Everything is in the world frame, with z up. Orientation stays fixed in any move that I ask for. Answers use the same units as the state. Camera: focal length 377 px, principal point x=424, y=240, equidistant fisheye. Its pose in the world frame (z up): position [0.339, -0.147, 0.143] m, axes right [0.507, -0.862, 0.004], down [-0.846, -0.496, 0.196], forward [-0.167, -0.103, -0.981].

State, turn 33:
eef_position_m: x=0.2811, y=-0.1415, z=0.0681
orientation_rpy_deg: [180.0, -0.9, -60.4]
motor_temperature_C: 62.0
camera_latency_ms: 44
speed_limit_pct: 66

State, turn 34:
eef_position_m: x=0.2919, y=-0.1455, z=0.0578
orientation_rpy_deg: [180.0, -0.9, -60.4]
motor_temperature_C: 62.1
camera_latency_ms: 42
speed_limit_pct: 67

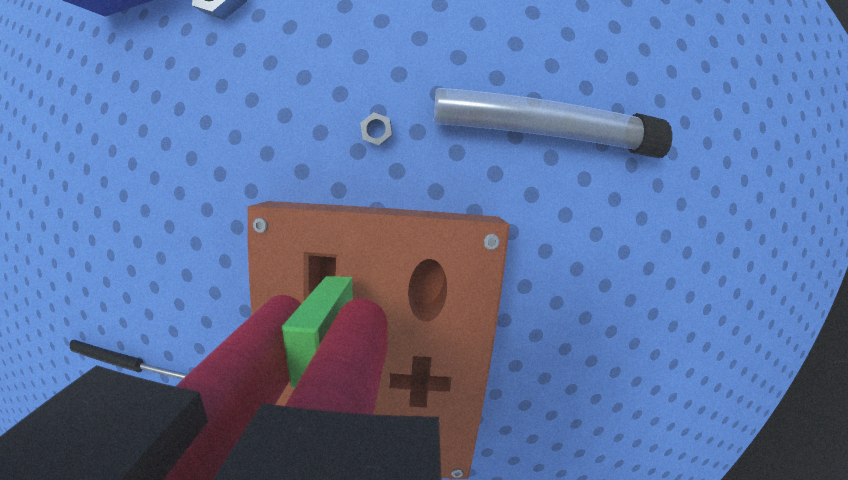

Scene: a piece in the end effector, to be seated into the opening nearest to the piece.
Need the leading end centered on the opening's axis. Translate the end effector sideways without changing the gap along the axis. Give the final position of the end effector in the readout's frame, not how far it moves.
x=0.2910, y=-0.1373, z=0.0578
